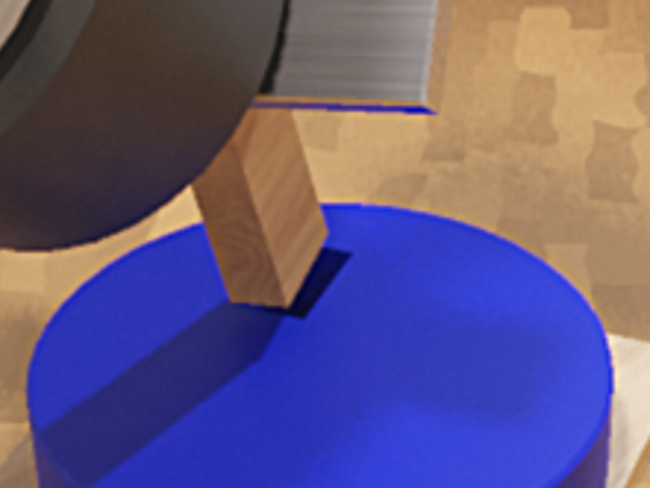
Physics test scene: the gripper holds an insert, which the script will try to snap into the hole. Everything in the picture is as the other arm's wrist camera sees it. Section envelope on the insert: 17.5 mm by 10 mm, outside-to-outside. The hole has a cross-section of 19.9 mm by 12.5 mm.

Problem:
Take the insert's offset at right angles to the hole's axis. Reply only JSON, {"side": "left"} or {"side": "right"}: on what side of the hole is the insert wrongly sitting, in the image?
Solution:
{"side": "left"}

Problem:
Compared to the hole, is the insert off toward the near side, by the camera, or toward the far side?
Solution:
Toward the near side, 5 mm.

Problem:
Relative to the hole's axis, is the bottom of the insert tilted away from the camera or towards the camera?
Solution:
Away

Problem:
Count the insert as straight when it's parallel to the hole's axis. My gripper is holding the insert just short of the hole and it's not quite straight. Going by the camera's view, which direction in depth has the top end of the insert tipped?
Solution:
Toward the camera

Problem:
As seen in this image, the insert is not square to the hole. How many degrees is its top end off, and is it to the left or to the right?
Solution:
12 degrees, to the left

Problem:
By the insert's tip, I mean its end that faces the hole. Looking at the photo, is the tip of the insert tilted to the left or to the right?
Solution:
To the right.

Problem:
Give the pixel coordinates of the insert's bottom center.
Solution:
(279, 267)

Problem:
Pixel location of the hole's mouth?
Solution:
(293, 277)

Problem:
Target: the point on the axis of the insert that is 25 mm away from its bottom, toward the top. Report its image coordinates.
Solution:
(239, 142)

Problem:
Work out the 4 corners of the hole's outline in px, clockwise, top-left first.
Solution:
(284, 237), (353, 252), (304, 320), (232, 303)

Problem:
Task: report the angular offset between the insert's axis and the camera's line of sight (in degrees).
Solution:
52°

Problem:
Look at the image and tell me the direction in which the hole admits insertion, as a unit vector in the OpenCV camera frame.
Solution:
[0.07, 0.79, 0.61]

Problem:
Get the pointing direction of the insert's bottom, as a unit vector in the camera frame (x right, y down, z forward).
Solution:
[0.27, 0.72, 0.64]

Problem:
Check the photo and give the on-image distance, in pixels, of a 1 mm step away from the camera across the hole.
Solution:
3.6

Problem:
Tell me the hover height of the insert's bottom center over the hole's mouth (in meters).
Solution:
0.006 m

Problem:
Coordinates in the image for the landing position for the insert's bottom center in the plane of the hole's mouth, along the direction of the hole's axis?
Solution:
(281, 297)
